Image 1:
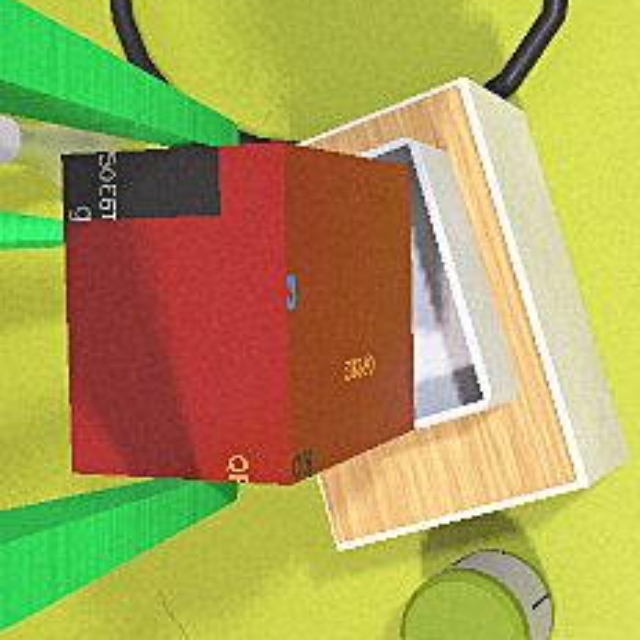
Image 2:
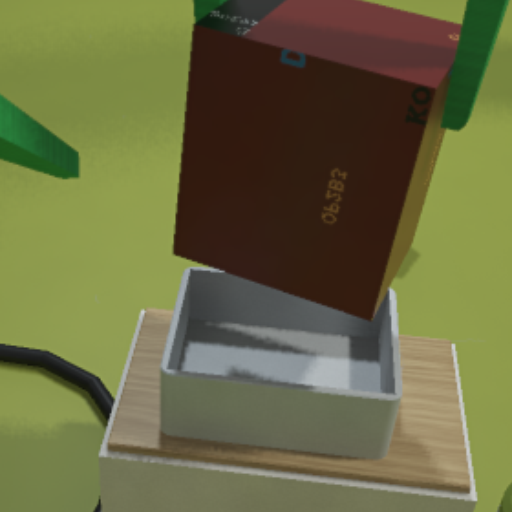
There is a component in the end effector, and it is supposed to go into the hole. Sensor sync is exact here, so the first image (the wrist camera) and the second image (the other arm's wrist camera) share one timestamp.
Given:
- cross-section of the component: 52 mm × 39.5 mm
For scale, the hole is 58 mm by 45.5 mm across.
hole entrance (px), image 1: [353, 301]
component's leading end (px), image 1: [320, 298]
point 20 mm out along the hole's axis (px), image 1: [314, 301]
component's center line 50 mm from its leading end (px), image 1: [196, 312]
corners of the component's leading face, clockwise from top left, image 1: [230, 173], [409, 165], [414, 429], [236, 423]
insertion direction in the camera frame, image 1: [0.36, 0.00, 0.93]
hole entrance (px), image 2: [284, 326]
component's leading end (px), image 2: [296, 248]
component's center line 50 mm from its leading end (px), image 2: [333, 59]
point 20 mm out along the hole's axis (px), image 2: [292, 265]
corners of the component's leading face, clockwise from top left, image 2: [233, 187], [412, 243], [371, 321], [172, 254]
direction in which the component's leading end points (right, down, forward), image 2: [-0.10, 0.75, 0.65]
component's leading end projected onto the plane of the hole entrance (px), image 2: [287, 320]
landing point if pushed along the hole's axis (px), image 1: [365, 299]
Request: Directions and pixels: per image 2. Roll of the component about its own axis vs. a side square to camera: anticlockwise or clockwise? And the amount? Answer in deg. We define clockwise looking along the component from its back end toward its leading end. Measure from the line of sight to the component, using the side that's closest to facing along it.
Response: clockwise, 14°
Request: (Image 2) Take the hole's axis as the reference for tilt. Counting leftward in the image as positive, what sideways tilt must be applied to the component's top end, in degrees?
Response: 3°
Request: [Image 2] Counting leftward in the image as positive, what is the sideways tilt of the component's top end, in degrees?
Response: -3°
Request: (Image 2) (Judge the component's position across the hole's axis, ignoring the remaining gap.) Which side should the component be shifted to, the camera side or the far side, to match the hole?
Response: The camera side, 2.9 mm.
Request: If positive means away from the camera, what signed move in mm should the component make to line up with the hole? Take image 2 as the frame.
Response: -2.9 mm
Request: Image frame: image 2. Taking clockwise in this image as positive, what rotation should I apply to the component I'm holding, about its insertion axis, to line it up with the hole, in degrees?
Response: -17°
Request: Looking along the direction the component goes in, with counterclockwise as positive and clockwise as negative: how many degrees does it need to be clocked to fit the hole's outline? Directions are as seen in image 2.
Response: 17°
